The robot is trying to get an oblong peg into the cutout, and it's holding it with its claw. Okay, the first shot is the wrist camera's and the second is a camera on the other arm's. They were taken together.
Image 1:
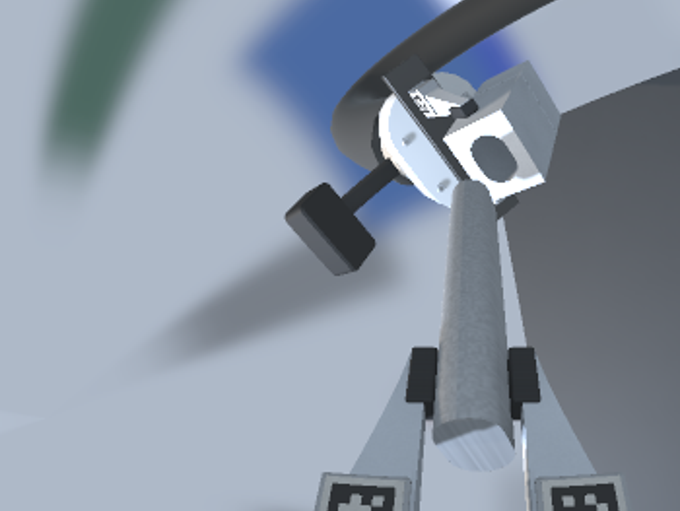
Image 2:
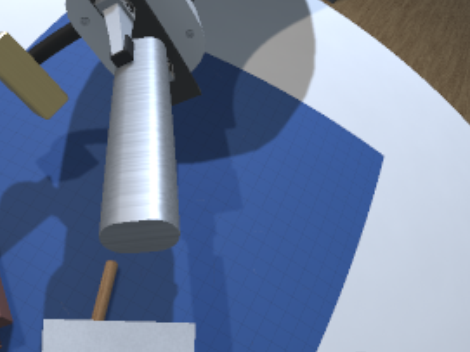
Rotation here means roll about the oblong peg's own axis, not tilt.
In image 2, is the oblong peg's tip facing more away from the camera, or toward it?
Toward
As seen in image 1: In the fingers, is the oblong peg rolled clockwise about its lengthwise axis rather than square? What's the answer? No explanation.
No
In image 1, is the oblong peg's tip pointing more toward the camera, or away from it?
Away
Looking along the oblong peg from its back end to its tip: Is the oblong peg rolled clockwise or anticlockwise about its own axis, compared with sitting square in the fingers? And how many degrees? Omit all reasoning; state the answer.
19 degrees anticlockwise
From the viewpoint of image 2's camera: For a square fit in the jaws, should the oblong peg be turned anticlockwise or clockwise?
Anticlockwise
